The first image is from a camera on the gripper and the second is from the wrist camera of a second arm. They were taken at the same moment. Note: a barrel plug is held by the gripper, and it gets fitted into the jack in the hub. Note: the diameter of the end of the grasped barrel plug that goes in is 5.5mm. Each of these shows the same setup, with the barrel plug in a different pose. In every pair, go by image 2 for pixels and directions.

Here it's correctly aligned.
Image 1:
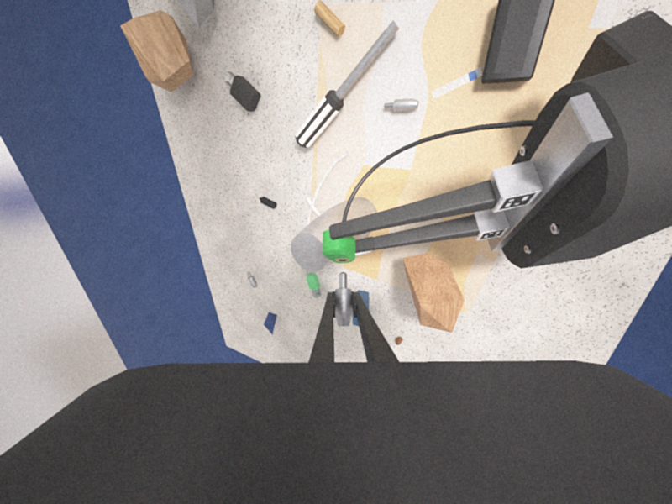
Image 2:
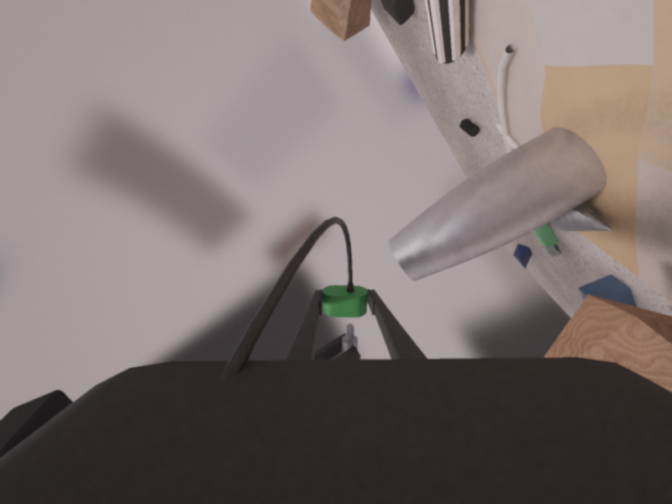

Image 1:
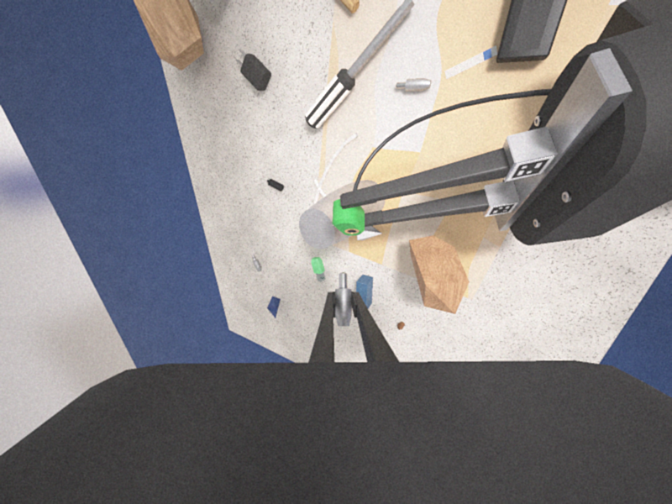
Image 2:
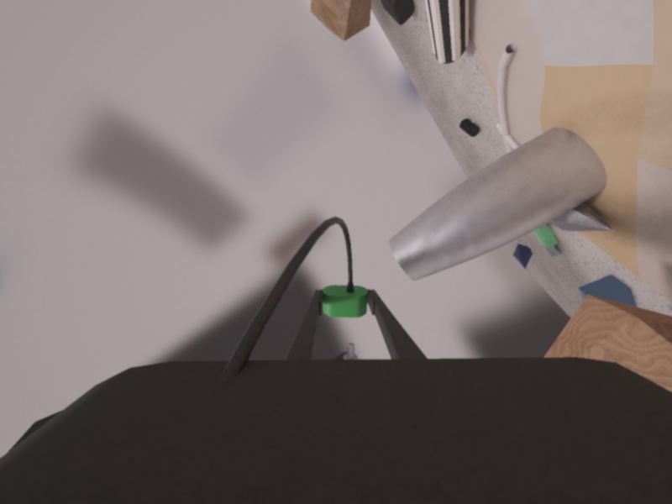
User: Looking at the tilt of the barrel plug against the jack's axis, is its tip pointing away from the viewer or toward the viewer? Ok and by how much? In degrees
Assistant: Away, 2°
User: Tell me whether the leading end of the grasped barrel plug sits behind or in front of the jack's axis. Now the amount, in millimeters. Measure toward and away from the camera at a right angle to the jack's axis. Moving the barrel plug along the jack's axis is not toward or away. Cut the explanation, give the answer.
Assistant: Behind, 6 mm

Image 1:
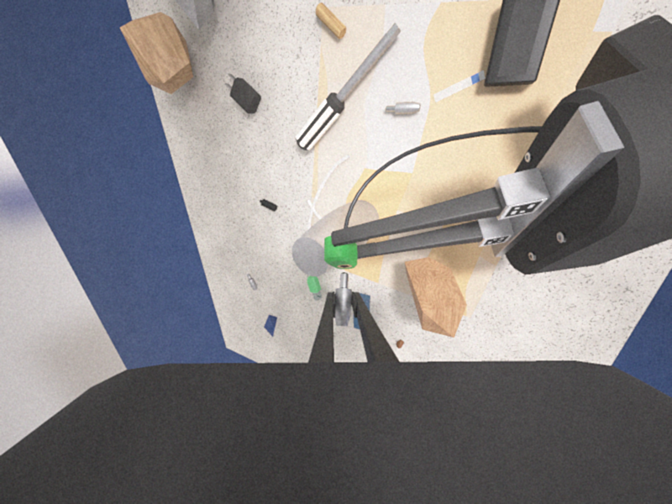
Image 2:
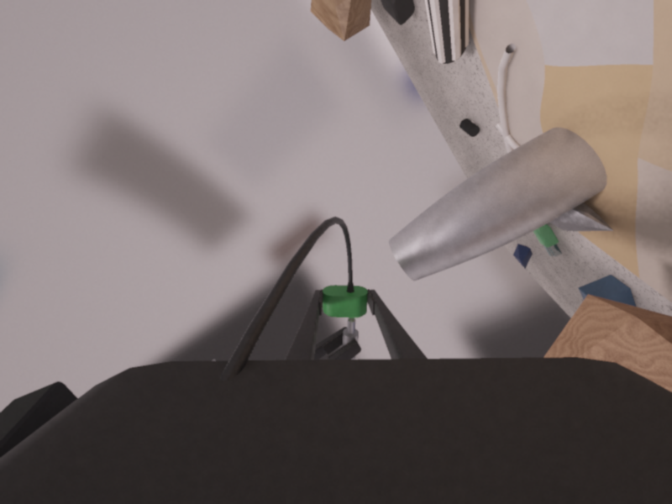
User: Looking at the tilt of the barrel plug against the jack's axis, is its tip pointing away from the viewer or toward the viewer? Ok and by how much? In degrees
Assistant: Toward, 3°
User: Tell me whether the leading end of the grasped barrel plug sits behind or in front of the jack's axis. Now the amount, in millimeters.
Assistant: Behind, 1 mm

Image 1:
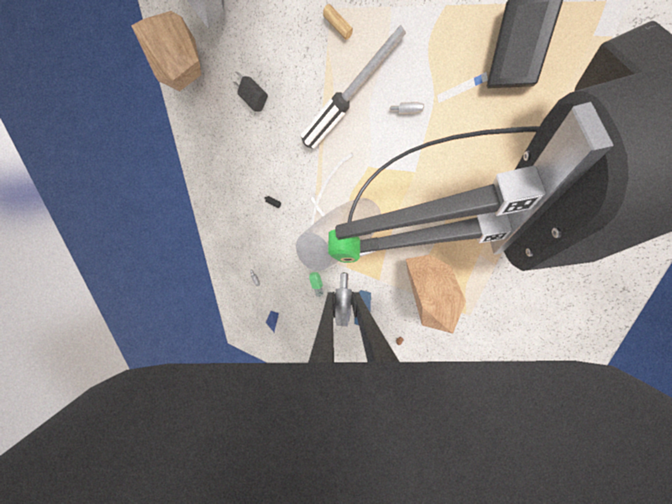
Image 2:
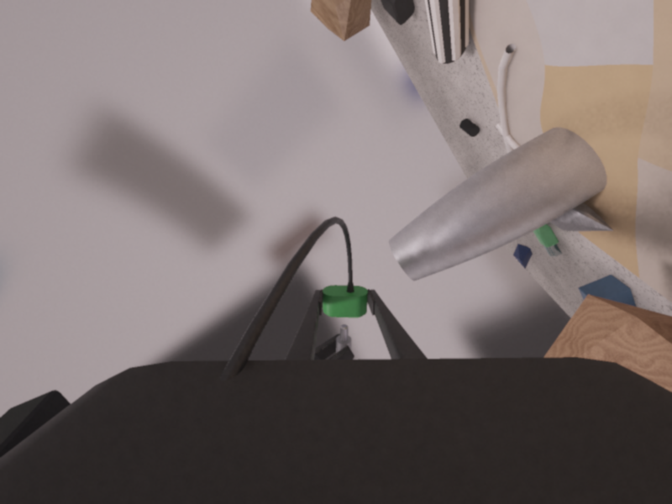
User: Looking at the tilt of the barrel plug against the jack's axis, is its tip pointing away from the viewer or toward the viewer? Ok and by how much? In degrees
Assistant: Toward, 2°
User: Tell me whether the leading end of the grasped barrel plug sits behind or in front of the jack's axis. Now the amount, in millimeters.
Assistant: Behind, 1 mm

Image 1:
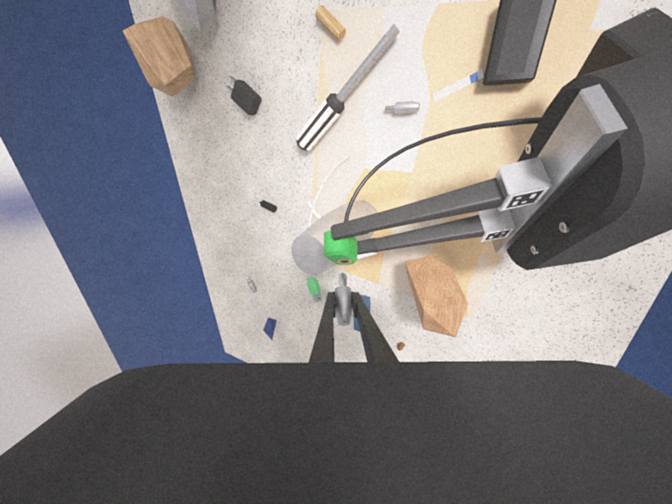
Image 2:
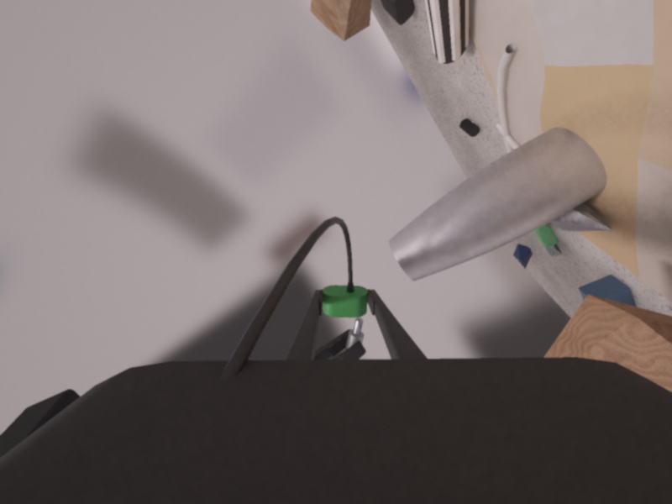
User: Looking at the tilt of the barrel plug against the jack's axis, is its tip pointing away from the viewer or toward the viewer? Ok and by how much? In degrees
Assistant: Away, 5°
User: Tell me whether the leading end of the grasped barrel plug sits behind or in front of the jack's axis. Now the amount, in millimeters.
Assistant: Behind, 4 mm
